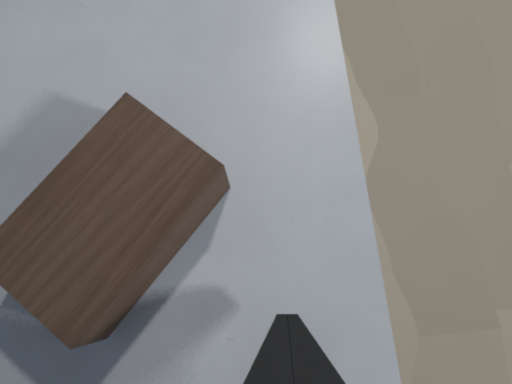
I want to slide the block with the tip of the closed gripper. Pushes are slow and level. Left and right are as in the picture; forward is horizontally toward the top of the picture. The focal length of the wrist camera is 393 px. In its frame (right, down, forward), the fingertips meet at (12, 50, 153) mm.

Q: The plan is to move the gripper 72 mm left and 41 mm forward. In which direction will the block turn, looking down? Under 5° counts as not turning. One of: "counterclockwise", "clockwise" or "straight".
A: straight

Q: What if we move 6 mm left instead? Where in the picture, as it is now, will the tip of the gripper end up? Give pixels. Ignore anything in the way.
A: (271, 319)

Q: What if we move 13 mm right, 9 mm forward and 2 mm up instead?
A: (320, 294)
